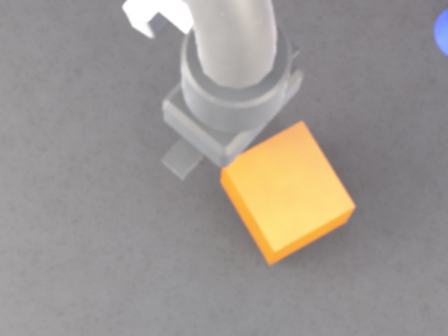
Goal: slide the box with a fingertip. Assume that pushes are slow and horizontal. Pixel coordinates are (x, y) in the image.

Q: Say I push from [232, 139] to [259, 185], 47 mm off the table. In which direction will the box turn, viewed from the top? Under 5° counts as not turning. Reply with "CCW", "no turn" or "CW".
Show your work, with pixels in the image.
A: In the image, it goes mostly down.
The center of mass is at [285, 194]. Projected to the push's height, it's at [287, 188].
The push's line passes left of the center of mass.
Pushing down, left of the center of mass, turns it counterclockwise.
Answer: CCW
